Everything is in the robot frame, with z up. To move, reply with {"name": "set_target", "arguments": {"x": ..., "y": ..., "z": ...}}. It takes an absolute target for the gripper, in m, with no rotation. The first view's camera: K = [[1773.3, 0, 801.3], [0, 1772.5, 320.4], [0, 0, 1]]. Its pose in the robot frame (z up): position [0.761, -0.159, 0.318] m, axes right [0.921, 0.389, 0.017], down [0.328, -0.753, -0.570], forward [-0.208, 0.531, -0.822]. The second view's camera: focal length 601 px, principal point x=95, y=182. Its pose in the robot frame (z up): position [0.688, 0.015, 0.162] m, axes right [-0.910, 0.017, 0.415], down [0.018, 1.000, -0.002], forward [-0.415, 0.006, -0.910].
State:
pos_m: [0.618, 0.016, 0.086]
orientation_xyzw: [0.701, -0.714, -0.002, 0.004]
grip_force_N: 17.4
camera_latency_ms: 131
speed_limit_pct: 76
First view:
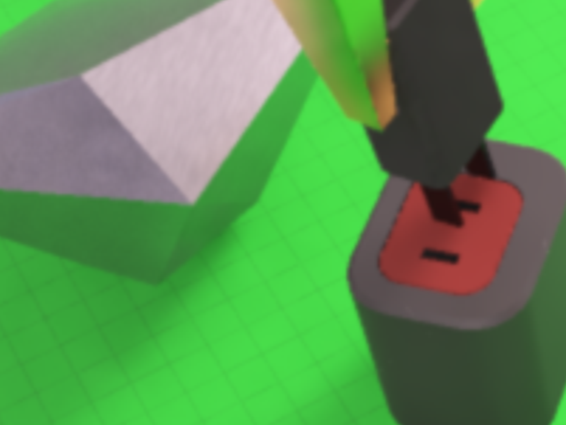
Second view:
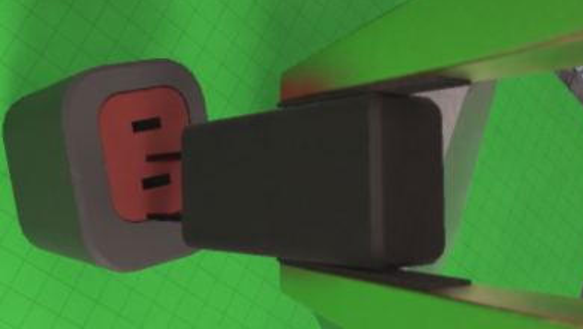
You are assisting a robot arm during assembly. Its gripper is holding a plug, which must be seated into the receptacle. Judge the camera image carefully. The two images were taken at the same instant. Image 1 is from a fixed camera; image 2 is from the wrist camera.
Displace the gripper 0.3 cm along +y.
{"name": "set_target", "arguments": {"x": 0.618, "y": 0.019, "z": 0.086}}
